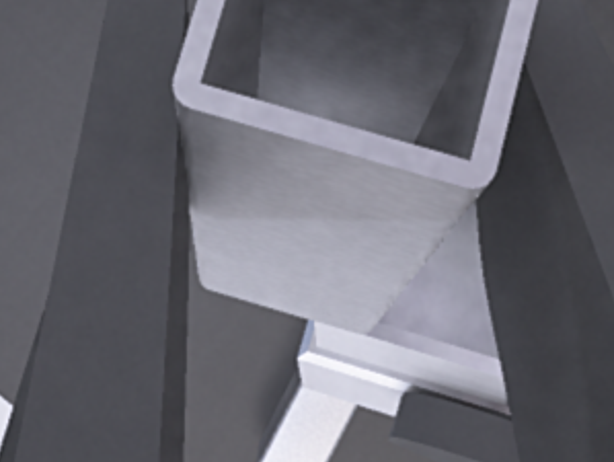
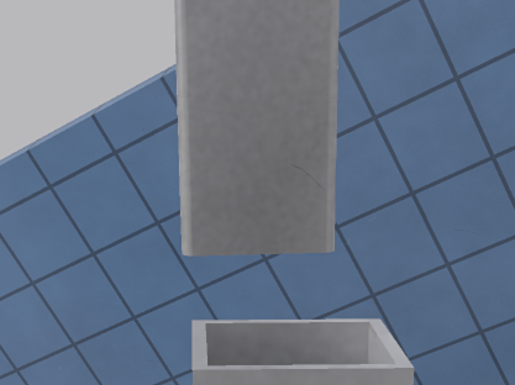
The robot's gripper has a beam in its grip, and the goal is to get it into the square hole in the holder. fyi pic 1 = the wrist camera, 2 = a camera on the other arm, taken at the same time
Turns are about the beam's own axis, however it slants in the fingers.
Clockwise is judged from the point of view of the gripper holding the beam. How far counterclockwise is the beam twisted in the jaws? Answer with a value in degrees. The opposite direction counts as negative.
-16.4
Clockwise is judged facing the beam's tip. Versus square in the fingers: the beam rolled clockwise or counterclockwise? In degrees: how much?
Counterclockwise, 16.4°
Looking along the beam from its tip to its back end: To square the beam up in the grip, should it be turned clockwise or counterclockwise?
Clockwise
